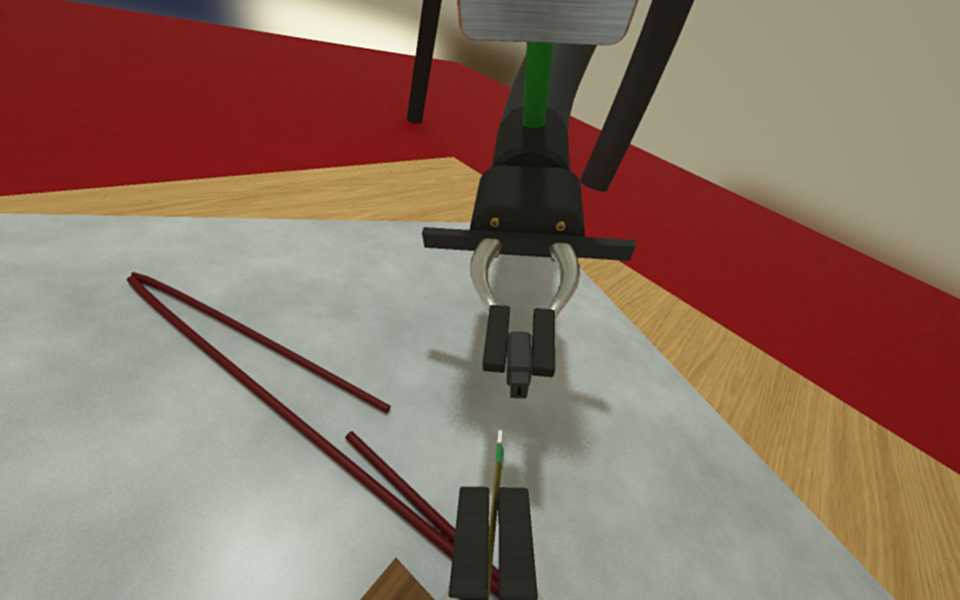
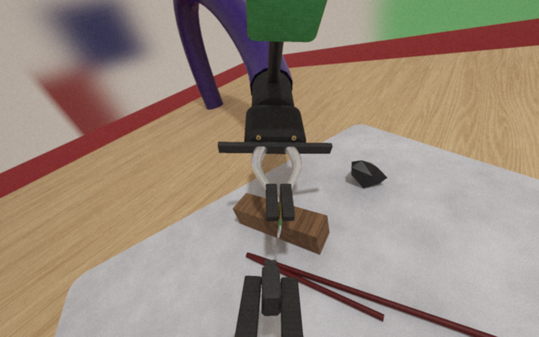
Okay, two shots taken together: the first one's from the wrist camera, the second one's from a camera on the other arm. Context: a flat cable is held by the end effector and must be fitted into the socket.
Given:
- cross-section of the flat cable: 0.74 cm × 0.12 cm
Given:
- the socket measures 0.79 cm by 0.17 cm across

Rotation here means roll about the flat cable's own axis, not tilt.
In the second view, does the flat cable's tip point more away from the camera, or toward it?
toward

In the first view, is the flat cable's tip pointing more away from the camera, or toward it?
away

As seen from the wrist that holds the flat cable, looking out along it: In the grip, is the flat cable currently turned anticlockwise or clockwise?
anticlockwise
